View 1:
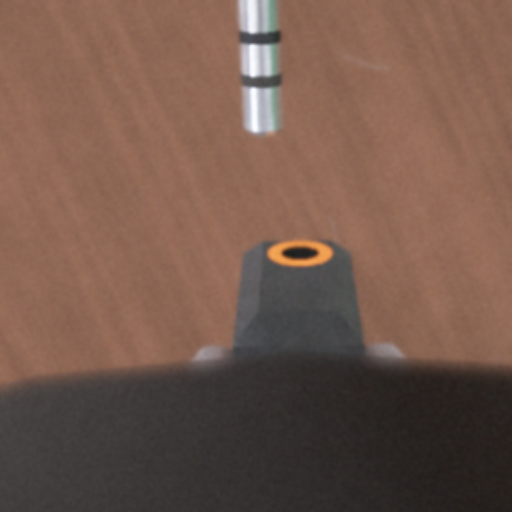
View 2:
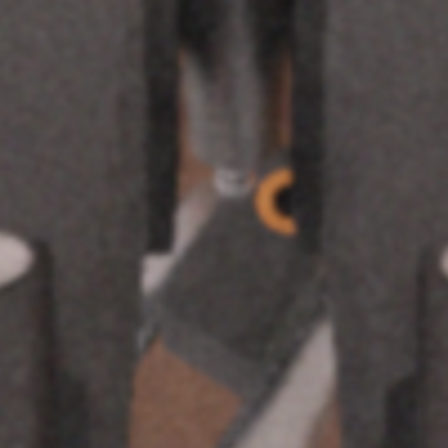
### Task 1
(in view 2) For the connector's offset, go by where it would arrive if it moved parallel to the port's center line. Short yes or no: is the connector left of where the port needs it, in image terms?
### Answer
Yes
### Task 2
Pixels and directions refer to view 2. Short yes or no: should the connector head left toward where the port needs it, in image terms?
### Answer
No
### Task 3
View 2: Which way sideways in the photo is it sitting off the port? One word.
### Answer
left
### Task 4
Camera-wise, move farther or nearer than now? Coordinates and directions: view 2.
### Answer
Farther
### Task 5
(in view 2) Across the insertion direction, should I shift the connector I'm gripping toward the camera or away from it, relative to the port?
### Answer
I should shift it away from the camera.
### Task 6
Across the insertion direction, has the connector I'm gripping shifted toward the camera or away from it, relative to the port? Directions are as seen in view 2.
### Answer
It has shifted toward the camera.
